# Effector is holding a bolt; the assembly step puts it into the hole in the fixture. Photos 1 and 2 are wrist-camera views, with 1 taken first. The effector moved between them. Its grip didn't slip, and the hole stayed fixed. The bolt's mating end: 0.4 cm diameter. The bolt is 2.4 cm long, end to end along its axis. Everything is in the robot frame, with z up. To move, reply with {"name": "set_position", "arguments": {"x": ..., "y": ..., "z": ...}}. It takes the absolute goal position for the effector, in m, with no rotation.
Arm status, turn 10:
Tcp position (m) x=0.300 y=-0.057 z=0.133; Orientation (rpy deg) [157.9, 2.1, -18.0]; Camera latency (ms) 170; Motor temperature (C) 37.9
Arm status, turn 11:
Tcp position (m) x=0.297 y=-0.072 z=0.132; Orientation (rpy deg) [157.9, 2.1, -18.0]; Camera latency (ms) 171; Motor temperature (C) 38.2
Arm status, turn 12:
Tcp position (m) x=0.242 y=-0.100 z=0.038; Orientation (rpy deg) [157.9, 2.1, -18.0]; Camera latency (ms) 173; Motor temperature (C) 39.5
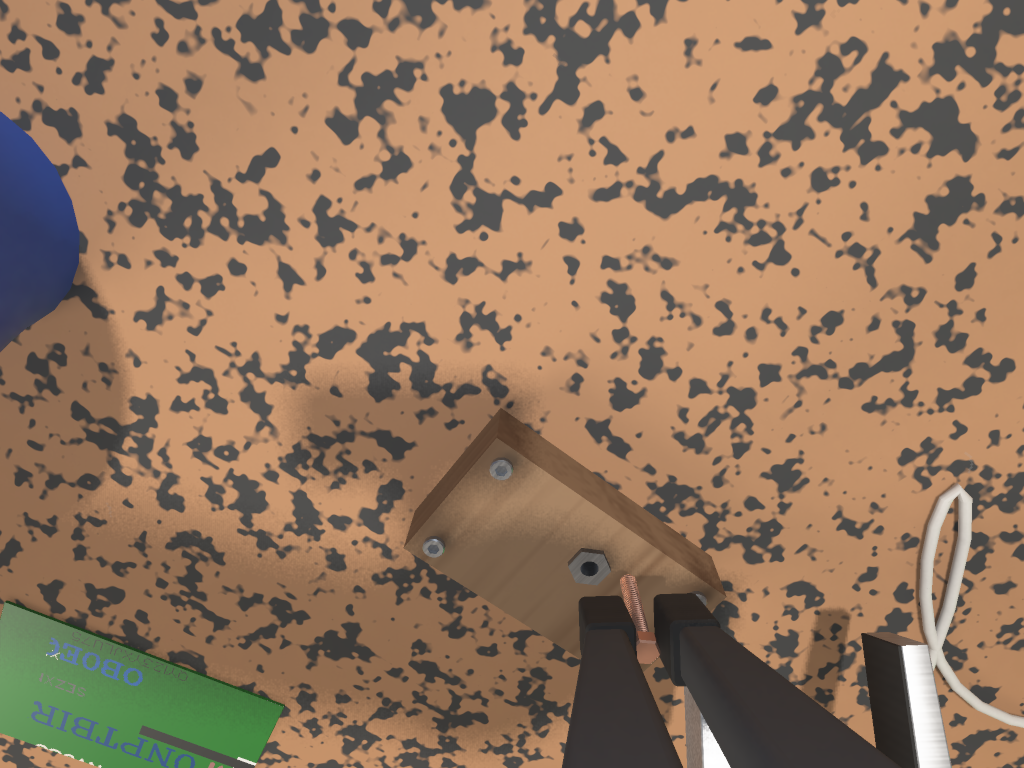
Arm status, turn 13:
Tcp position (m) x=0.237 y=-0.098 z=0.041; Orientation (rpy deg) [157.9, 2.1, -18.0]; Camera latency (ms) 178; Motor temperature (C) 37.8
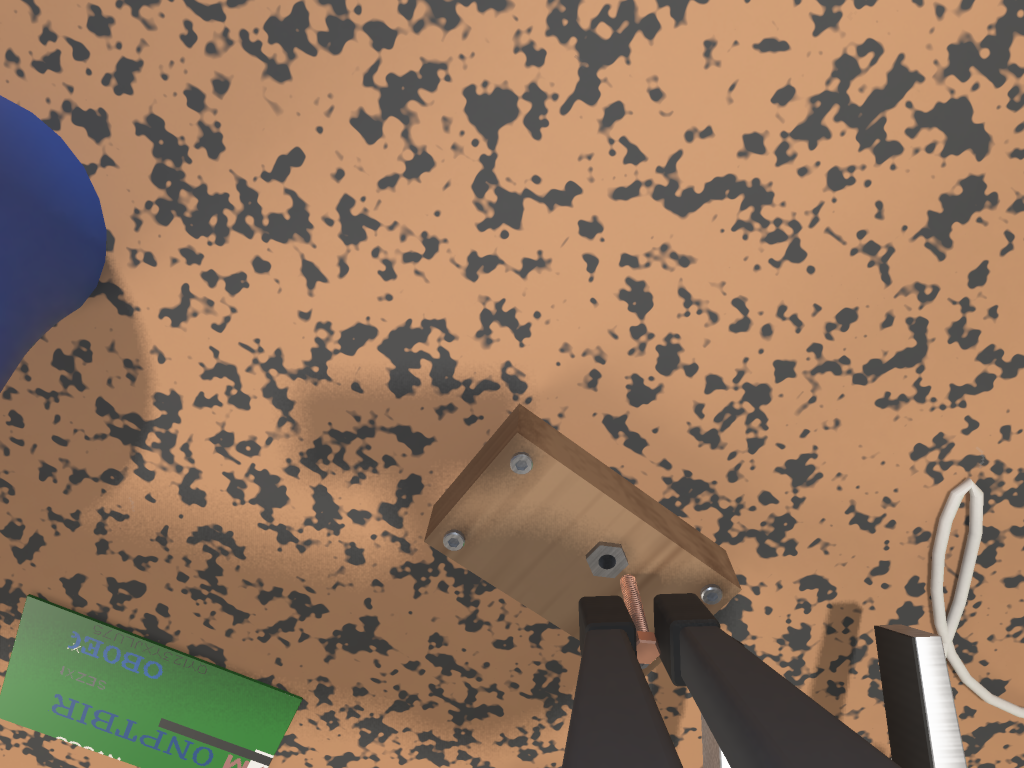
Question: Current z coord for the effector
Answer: 0.041 m
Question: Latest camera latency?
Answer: 178 ms
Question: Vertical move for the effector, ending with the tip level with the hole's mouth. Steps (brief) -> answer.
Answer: Now at x=0.237 y=-0.098 z=0.041
Move by x=0.000 y=0.000 z=-0.006
x: 0.237 + 0.000 = 0.237
y: -0.098 + 0.000 = -0.098
z: 0.041 - 0.006 = 0.035
=> {"name": "set_position", "arguments": {"x": 0.237, "y": -0.098, "z": 0.035}}
